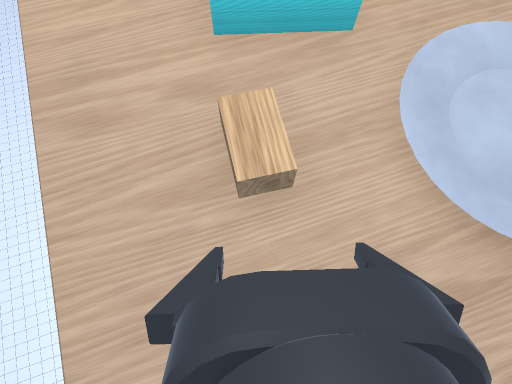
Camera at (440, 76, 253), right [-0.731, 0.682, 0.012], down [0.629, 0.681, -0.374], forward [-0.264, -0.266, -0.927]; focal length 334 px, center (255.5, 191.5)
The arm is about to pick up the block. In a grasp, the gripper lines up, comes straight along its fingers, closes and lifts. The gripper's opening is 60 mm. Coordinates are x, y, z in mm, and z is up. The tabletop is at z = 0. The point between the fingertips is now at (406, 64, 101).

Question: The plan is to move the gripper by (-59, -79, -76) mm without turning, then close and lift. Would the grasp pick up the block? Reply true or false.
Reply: true

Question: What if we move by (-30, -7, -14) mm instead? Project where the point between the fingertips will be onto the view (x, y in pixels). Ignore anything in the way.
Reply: (316, 209)

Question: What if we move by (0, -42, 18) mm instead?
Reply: (225, 173)

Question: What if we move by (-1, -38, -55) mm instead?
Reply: (238, 226)

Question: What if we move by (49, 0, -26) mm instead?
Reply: (212, 331)
